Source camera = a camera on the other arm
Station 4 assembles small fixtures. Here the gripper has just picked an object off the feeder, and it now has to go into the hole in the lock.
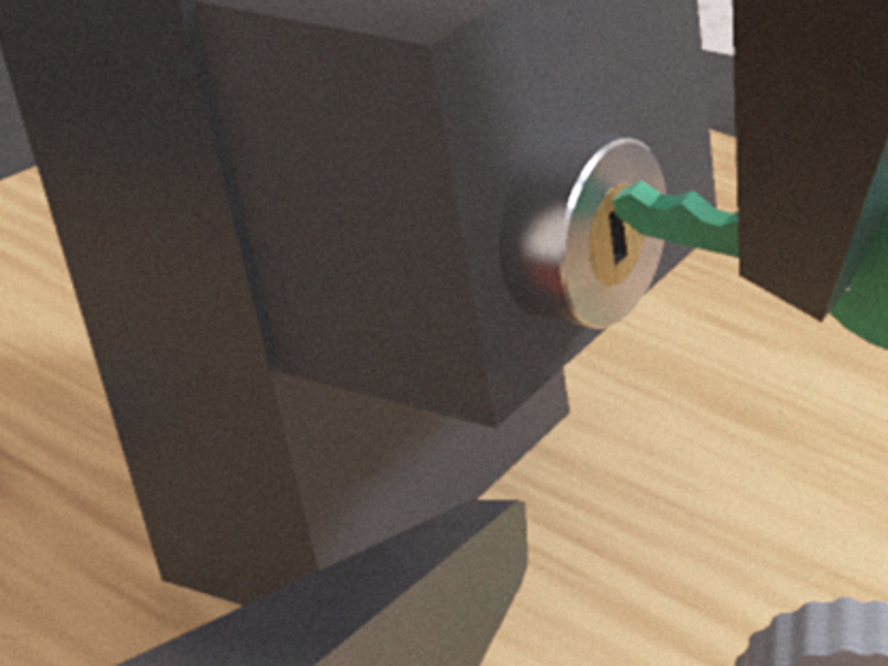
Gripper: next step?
Turn the object 11 degrees clockwise, as seen from its tail end. Shift the object 4.1 mm down in the image and 3.3 mm away from the camera. Then guide it straight in.
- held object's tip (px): (619, 201)
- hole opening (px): (618, 234)
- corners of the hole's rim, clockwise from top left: (607, 213), (621, 202), (628, 255), (614, 266)
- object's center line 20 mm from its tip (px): (762, 235)
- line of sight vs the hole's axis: 60 degrees
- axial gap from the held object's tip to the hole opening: 1.2 mm
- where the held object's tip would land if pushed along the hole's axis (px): (611, 199)
